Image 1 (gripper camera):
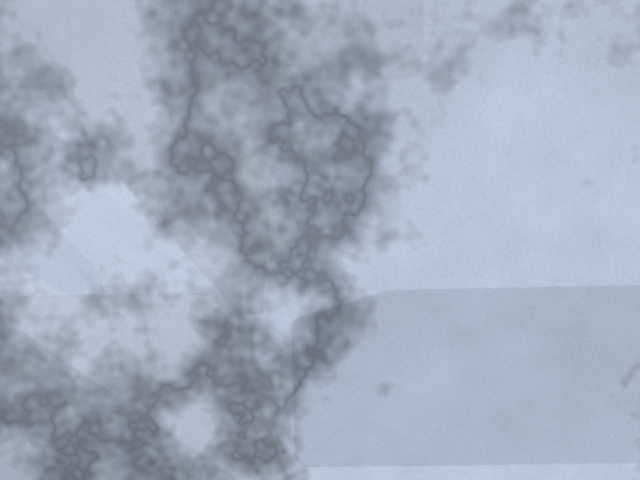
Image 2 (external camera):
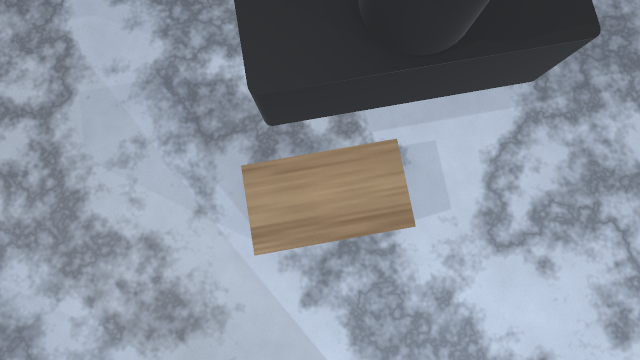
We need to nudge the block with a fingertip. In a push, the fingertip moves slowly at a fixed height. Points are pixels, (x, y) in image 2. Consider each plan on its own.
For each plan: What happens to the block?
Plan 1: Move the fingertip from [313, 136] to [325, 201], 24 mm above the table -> It slides along with almost no turn.
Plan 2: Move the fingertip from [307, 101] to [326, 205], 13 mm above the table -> It slides along with almost no turn.
